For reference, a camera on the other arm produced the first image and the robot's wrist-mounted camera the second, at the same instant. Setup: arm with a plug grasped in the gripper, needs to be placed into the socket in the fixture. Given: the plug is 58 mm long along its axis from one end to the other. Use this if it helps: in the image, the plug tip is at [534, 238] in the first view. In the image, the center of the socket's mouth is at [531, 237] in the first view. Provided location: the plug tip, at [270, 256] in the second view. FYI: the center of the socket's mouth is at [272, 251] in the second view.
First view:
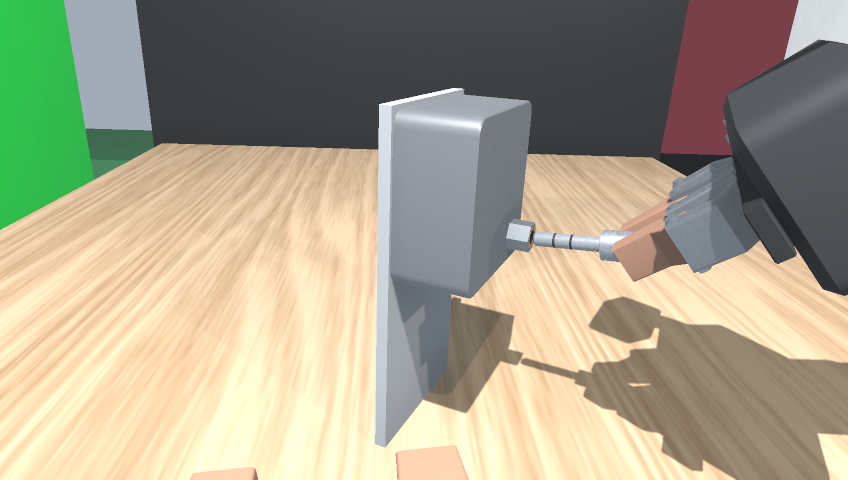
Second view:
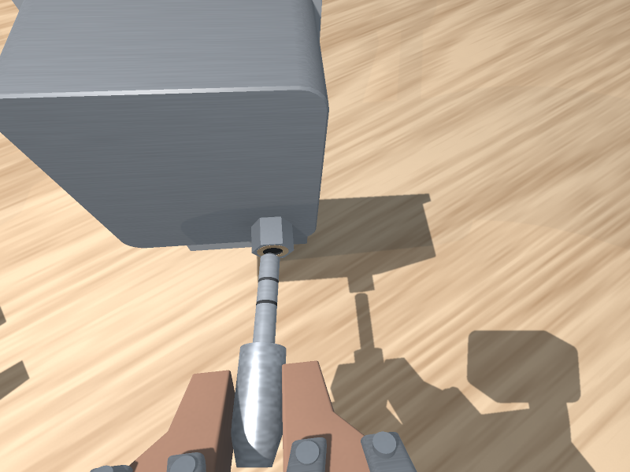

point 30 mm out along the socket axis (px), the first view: [600, 250]
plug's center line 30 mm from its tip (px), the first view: [603, 244]
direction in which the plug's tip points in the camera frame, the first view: [-0.86, -0.09, 0.51]
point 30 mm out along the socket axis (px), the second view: [277, 345]
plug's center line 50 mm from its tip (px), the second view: [257, 429]
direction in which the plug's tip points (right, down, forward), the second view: [0.00, -0.84, 0.54]
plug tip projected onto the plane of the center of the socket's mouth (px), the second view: [270, 251]
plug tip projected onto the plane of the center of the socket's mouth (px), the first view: [531, 237]
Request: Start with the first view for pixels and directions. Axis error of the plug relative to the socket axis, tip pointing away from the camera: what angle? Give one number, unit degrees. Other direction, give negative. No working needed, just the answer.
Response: 8
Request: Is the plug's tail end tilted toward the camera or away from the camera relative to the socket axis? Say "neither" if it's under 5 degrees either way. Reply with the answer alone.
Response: toward
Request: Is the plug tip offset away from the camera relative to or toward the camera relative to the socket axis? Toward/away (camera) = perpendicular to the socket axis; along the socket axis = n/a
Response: toward
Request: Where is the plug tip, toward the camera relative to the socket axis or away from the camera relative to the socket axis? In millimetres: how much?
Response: toward, 0.8 mm
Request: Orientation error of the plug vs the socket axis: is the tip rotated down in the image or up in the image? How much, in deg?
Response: down, 5 degrees
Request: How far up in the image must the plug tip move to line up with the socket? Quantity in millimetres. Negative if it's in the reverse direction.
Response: 0.3
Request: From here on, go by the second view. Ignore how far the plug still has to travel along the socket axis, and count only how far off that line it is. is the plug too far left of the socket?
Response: yes
